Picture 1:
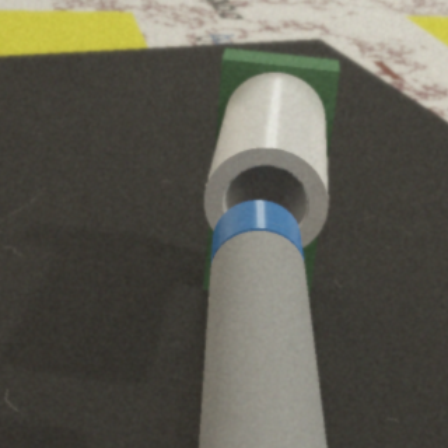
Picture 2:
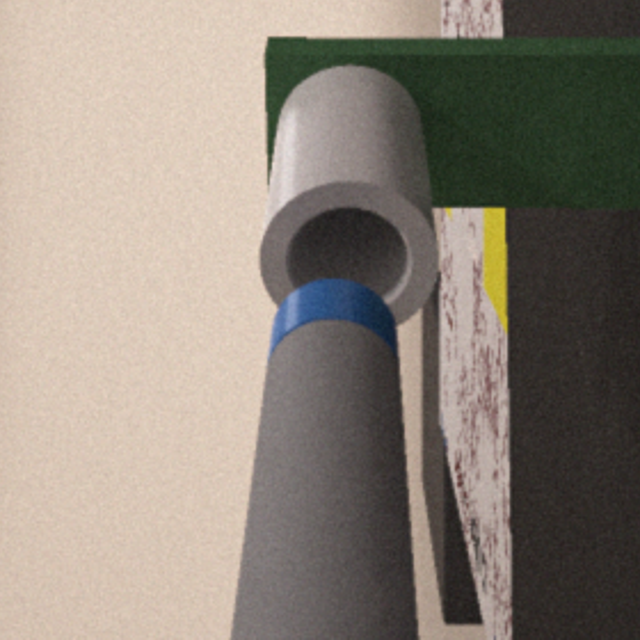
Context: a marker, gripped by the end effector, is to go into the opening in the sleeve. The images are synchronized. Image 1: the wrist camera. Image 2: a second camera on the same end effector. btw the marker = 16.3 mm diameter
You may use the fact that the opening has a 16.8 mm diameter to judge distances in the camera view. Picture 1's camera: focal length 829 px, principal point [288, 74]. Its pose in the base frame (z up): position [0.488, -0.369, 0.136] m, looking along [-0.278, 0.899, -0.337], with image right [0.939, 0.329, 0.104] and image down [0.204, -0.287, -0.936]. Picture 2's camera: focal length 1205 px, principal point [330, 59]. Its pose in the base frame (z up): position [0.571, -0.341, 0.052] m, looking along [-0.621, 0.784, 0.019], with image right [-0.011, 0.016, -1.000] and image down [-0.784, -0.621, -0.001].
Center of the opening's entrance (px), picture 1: [266, 204]
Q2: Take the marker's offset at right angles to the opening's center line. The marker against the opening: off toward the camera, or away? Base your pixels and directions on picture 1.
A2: toward the camera
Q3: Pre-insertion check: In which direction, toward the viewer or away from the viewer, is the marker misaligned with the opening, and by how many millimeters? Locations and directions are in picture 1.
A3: Toward the viewer, 2 mm
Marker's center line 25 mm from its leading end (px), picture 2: [331, 445]
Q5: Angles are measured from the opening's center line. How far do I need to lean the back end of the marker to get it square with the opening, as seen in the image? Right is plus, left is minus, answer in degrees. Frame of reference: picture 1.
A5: -4°
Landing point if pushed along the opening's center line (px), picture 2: [336, 268]
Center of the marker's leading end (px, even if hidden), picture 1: [256, 236]
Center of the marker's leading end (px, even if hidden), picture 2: [334, 332]
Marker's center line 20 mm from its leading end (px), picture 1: [258, 300]
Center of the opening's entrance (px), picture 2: [348, 262]
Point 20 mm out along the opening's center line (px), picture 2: [348, 343]
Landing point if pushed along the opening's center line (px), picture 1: [261, 195]
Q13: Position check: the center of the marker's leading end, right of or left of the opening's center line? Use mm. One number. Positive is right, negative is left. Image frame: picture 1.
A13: -1
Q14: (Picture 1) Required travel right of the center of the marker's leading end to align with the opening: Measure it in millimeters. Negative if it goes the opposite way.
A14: 1
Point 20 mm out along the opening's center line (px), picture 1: [260, 257]
